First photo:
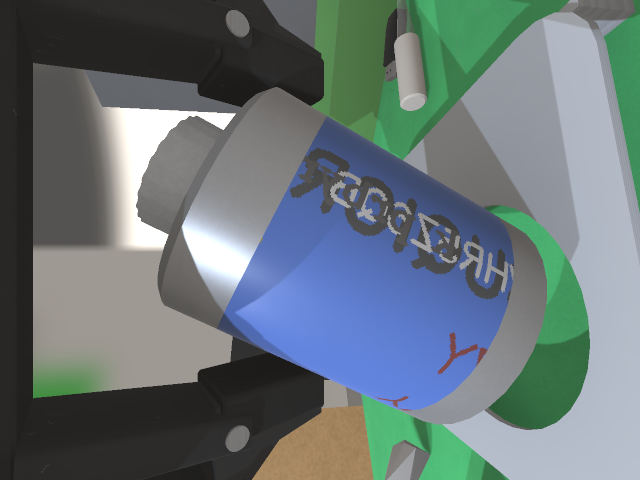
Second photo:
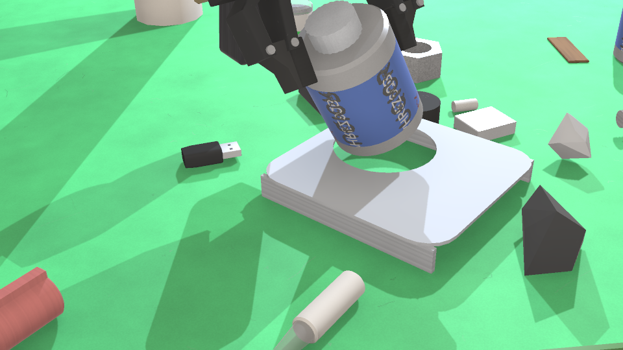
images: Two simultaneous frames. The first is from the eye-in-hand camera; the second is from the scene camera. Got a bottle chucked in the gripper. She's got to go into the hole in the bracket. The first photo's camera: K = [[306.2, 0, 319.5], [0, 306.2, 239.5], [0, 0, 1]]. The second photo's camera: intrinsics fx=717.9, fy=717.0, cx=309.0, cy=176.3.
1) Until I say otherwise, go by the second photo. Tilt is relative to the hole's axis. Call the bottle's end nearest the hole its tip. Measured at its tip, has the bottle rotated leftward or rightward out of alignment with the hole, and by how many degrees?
Rightward, 20°
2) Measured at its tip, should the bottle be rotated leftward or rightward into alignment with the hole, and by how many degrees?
Leftward, 20°
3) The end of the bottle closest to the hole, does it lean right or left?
It leans right.
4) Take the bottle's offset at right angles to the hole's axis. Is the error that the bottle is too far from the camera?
Yes
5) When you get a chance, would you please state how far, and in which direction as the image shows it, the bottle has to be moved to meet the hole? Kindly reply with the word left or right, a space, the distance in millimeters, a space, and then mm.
right 4.1 mm
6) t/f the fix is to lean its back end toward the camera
false
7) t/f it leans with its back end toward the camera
true
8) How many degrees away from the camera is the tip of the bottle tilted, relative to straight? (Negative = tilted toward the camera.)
19°
